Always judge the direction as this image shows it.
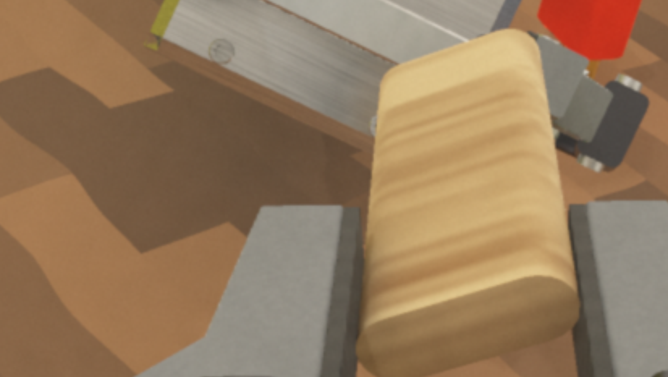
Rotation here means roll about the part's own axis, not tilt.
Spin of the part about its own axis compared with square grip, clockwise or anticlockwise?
Anticlockwise
